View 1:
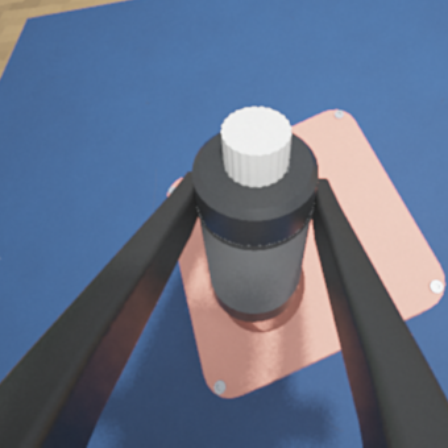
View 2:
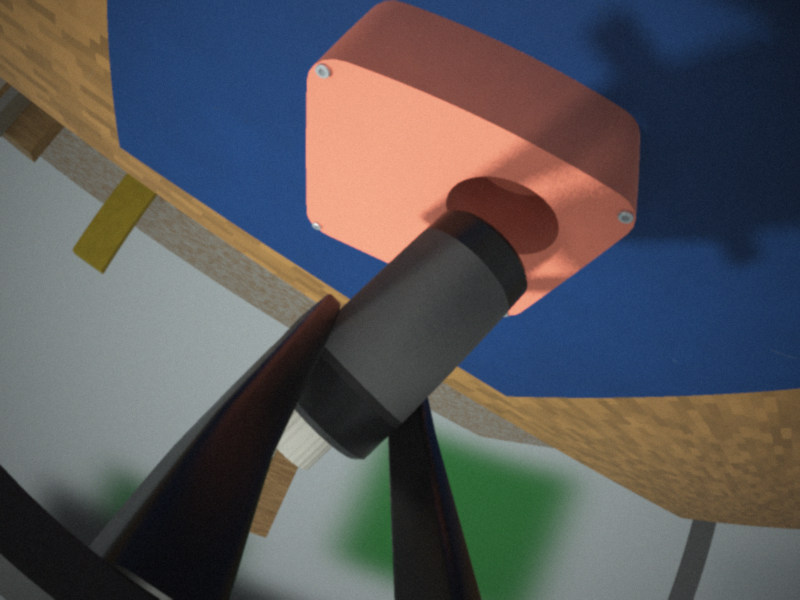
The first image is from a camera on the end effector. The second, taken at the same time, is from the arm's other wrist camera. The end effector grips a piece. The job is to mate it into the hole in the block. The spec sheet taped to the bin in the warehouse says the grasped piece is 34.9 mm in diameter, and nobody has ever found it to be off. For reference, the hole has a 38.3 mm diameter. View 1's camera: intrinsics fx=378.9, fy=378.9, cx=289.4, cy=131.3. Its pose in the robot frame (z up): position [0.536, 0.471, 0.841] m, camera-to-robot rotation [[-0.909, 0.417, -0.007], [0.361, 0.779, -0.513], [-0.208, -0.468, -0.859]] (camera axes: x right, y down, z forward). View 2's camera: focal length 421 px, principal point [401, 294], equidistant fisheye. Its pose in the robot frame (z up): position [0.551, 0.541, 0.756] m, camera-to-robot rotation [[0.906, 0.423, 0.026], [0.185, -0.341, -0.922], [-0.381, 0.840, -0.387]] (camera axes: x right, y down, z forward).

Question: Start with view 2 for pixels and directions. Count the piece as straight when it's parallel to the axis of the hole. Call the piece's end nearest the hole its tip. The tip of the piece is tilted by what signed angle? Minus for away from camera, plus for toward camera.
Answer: +7°

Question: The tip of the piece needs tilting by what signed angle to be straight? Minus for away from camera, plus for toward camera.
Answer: -7°

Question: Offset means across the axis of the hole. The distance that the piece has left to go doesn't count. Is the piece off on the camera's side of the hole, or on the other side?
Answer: the camera's side

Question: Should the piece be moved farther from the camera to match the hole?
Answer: Yes

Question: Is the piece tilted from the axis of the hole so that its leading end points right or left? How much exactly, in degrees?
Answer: Right, 23°
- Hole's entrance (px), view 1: [261, 283]
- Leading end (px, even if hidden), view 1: [255, 278]
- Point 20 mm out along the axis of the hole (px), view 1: [247, 276]
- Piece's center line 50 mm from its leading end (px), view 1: [256, 206]
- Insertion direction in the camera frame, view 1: [0.21, 0.47, 0.86]
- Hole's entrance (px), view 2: [501, 219]
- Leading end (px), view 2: [486, 250]
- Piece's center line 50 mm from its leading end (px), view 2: [368, 368]
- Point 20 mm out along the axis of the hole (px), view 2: [483, 268]
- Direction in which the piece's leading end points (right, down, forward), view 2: [0.70, -0.68, 0.20]
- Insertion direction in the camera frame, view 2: [0.38, -0.84, 0.39]
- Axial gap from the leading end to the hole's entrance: 1.4 cm
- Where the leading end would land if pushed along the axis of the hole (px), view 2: [498, 216]
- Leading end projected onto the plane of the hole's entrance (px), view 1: [265, 283]
